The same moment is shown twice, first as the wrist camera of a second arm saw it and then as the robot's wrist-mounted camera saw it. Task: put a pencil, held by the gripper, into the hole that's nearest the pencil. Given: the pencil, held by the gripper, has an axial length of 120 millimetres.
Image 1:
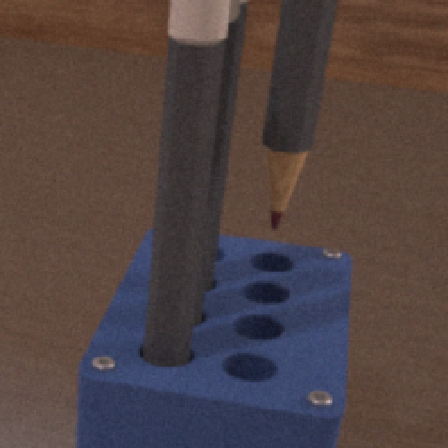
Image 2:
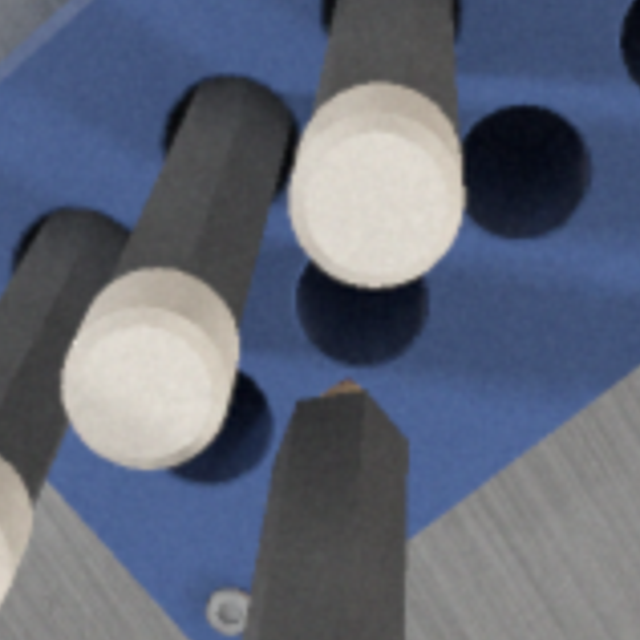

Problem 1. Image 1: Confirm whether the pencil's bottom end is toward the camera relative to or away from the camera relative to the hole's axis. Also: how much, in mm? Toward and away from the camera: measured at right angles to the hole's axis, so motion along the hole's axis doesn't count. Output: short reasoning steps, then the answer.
Image 1: leading end at (274, 229), hole at (257, 326)
Image 2: leading end at (347, 384), hole at (360, 302)
Let g be the gap along the axis, d the offset away from image 1's camera, and s the offset to the right in image 1
s ≈ 0.2 mm
In image 1 it looks 21.9 mm out along the axis: 0.88 g + 0.47 d = 21.9
In image 2 it looks 6.9 mm out along the axis: 0.25 g - 0.69 d + 0.68 s = 6.9
Solving: g = 25.2 mm, d = -0.7 mm
=> Toward, 0.7 mm
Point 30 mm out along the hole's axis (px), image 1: (276, 207)
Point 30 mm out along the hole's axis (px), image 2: (351, 393)
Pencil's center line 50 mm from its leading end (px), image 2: (326, 591)
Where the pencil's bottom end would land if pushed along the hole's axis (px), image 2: (355, 308)
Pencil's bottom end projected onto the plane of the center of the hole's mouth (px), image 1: (258, 328)
